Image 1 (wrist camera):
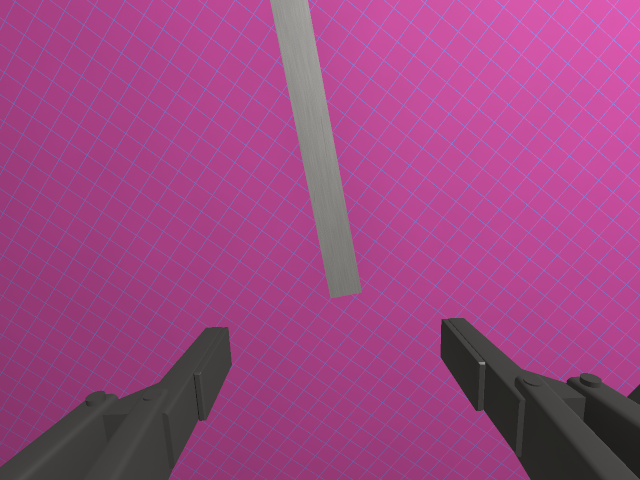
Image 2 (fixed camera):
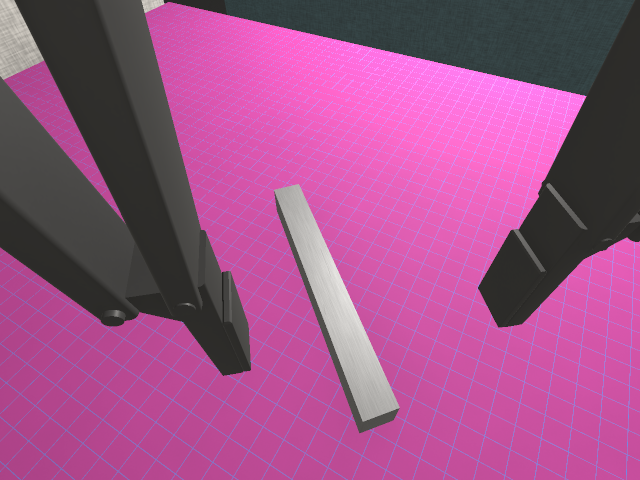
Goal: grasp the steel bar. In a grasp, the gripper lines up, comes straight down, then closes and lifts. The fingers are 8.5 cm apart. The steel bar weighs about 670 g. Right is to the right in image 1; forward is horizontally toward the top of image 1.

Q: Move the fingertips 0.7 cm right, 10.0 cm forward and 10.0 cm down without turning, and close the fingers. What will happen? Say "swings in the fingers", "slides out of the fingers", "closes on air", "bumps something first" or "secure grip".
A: secure grip
